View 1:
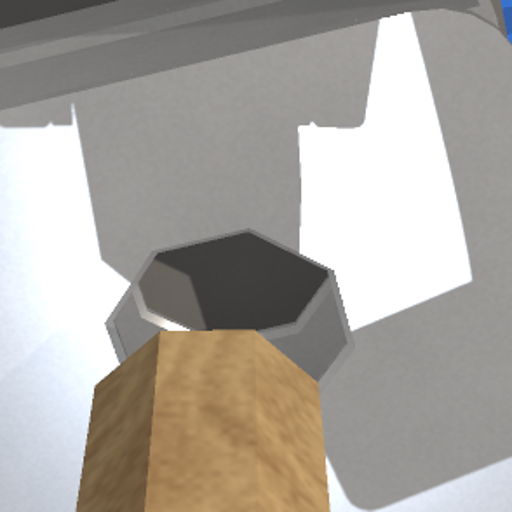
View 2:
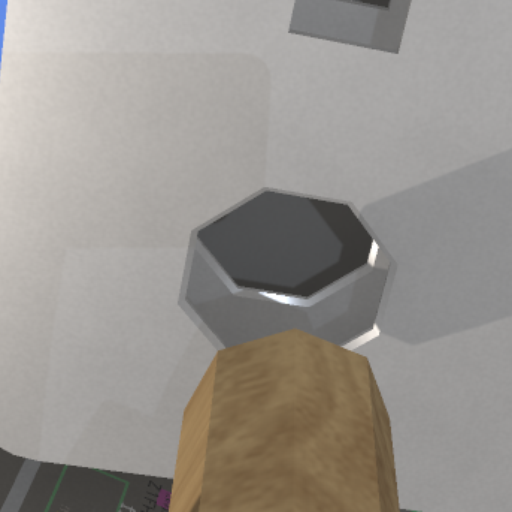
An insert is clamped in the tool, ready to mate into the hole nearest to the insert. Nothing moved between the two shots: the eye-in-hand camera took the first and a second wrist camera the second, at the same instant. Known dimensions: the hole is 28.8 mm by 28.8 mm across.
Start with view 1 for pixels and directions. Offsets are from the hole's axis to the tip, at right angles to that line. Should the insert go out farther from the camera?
Yes

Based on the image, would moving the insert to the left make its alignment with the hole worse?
Yes
